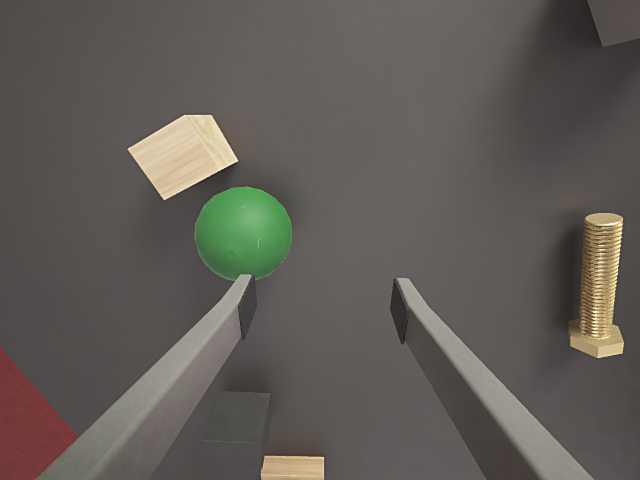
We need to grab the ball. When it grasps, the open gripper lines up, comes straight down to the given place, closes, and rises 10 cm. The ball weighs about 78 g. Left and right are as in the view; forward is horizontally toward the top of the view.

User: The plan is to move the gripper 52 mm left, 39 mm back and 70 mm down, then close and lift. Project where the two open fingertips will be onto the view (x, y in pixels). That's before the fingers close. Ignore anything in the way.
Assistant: [207, 280] and [285, 282]

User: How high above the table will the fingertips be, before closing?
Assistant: 47 mm

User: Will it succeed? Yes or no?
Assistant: No

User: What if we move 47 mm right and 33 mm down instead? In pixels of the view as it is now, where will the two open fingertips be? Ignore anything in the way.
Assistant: [368, 254] and [476, 256]

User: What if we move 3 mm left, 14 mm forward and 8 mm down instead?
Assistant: [250, 249] and [382, 252]

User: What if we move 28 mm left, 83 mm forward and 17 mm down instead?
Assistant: [160, 44] and [319, 46]

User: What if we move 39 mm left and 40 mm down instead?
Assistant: [198, 246] and [299, 248]

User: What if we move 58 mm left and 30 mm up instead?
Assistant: [36, 345] and [211, 349]

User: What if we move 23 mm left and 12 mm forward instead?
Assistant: [190, 262] and [330, 266]

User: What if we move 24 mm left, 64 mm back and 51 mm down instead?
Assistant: [244, 330] and [326, 332]
